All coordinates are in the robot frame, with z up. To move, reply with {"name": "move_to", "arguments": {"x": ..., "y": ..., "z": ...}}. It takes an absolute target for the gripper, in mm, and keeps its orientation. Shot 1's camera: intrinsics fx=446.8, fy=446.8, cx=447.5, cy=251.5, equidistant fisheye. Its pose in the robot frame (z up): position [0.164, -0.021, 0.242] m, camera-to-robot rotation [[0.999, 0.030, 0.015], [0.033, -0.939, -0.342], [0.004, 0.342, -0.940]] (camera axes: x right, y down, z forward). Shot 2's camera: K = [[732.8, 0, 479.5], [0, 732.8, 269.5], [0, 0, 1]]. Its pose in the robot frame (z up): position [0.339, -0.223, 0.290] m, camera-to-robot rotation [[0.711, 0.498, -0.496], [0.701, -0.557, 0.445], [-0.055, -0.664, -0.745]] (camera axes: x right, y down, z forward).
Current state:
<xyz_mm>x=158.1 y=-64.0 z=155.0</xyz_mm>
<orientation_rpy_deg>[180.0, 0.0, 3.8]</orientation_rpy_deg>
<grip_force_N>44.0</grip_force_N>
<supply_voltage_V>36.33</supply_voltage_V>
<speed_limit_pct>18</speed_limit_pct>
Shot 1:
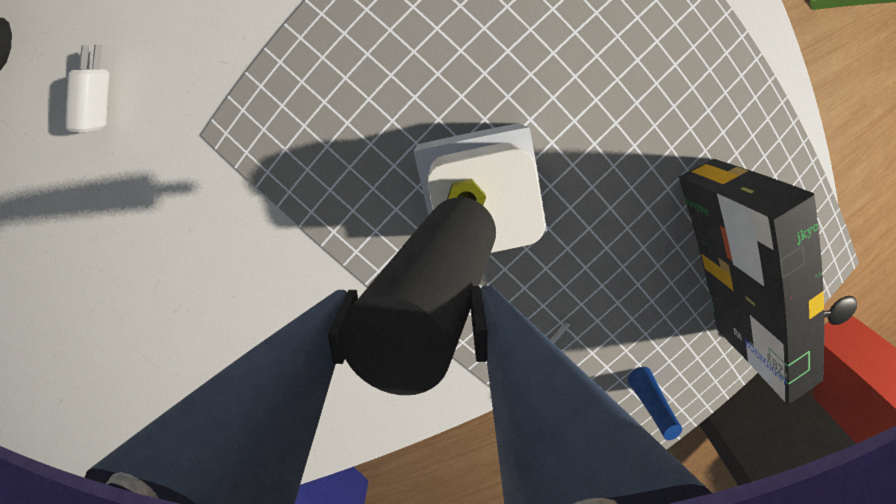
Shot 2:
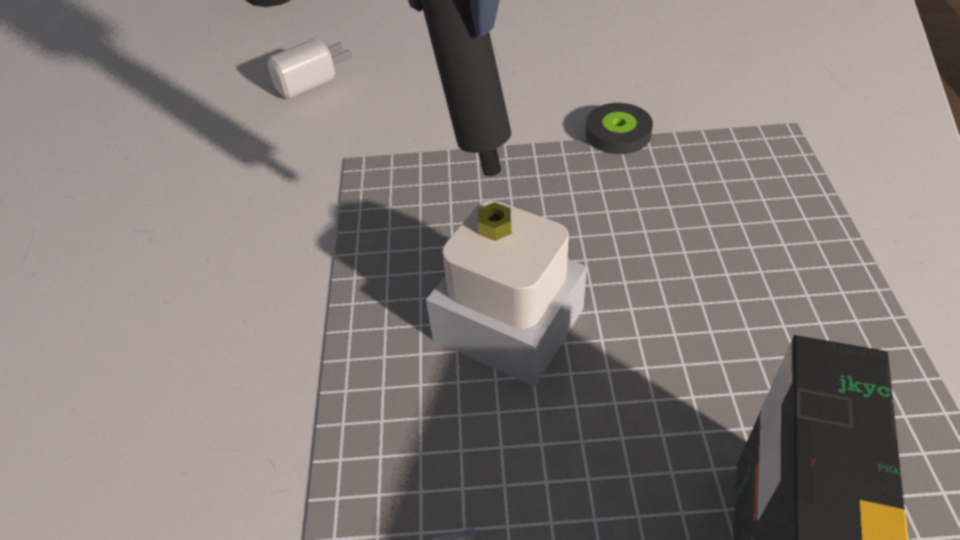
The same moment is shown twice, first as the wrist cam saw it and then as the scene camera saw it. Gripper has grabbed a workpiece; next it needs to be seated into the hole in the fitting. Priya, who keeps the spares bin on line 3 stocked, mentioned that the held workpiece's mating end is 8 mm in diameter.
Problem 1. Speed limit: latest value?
18%

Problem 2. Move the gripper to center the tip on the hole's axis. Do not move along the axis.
{"name": "move_to", "arguments": {"x": 158.1, "y": -64.1, "z": 155.0}}
